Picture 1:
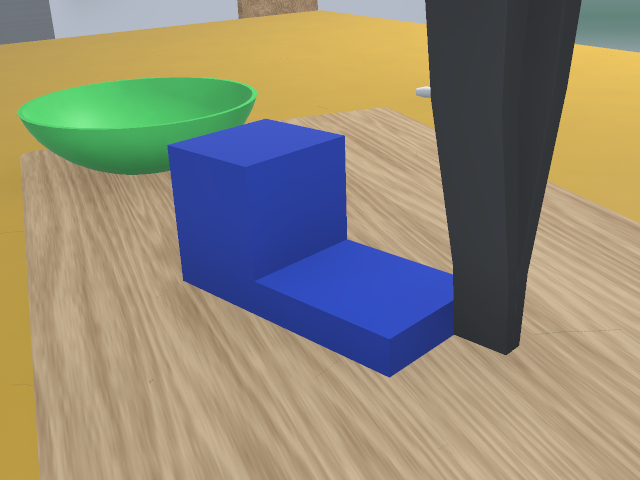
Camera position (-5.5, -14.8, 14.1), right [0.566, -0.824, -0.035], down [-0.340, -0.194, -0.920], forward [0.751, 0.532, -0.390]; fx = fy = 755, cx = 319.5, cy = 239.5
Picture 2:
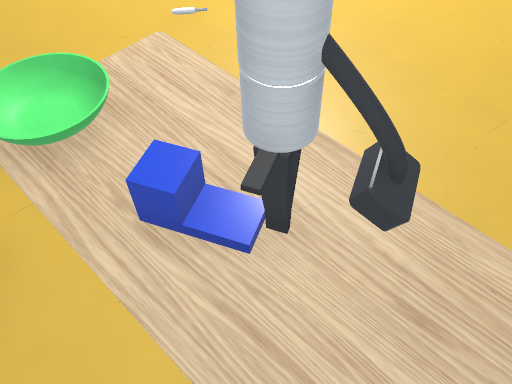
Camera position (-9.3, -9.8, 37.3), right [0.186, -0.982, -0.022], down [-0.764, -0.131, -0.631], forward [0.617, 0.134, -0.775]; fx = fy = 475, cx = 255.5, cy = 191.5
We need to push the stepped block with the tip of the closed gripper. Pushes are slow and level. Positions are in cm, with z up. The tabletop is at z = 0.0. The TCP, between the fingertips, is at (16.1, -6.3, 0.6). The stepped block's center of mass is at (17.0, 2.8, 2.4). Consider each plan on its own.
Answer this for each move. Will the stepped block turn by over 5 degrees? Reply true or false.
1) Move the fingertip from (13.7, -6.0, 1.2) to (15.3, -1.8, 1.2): false
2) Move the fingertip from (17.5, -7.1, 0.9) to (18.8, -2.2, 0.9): true
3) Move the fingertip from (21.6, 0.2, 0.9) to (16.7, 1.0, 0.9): true
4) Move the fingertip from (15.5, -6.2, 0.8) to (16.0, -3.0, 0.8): false
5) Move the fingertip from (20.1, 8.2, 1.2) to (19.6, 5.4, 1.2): true
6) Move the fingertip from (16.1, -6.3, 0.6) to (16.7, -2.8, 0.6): false
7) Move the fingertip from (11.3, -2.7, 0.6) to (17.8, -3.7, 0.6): true
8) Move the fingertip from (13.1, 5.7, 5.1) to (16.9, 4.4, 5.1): true
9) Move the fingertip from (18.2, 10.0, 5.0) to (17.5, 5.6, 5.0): false
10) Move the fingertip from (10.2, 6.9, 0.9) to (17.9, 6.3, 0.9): true
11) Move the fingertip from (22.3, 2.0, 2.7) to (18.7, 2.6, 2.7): false
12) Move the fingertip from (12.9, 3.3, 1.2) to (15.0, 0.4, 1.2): true
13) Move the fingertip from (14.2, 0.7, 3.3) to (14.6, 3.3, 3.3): true
